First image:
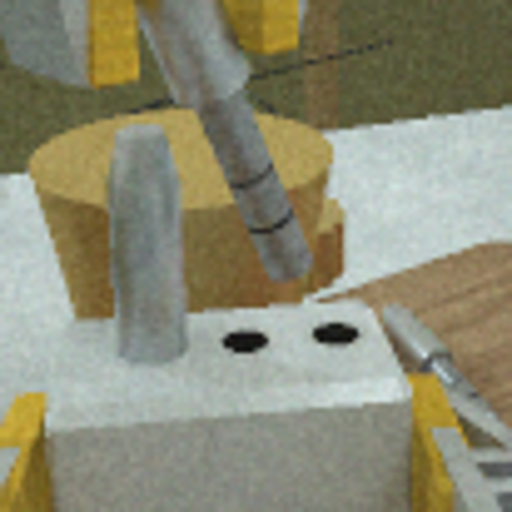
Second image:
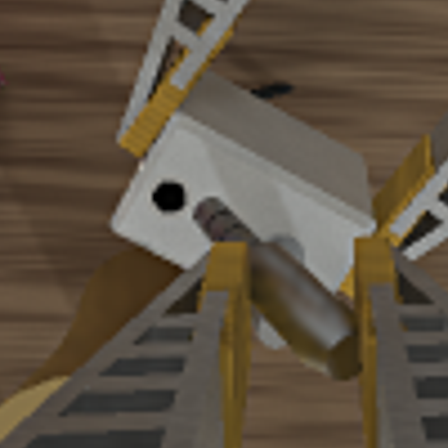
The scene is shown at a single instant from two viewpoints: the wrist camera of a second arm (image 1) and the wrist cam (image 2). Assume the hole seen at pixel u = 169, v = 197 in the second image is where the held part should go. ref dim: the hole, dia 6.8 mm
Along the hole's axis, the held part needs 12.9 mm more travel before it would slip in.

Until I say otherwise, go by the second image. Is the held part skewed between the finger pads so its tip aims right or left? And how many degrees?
Left, 23°
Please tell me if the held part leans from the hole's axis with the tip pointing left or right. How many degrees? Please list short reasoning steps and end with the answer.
Tip at (208, 211)
50 mm back along its center line: (314, 322)
If it were straight, that would be at (173, 341)
The difference has a component of 130.2 px right
At about 7.02 px/mm, that's 130.2 / 7.02 = 18.5 mm
Its tail end leans asin(18.5 / 50) = 22° that way, so its tip points left
=> Left, 22°
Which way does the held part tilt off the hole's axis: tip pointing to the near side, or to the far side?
Far side
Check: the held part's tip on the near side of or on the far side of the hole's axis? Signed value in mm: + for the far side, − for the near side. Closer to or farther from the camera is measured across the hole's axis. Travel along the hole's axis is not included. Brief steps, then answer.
The second image: tip at (208, 211), hole at (169, 197)
The first image: tip at (292, 270), hole at (335, 334)
Let g be the gap along the axis, d the offset away from the second image's camera, and s the offset to the right in the second image
s ≈ 8.0 mm
In the second image it looks 0.1 mm out along the axis: 0.36 g + 0.93 d - 0.05 s = 0.1
In the first image it looks 8.3 mm out along the axis: 0.89 g + 0.42 d - 0.17 s = 8.3
Solving: g = 13.0 mm, d = -4.5 mm
=> -4.5
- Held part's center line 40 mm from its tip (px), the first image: (181, 11)
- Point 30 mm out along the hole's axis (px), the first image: (334, 130)
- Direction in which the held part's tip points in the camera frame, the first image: [0.33, 0.81, 0.49]
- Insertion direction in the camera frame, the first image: [0.02, 0.96, 0.28]
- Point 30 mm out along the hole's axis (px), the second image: (146, 258)
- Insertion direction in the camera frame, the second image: [-0.05, -0.16, 0.99]
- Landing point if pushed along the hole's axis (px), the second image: (214, 188)
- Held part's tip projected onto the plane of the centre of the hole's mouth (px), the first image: (293, 358)
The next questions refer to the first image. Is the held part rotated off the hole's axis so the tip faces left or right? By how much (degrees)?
Right, 17°
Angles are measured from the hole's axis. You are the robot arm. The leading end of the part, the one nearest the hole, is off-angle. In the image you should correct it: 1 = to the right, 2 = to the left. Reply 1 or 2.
2
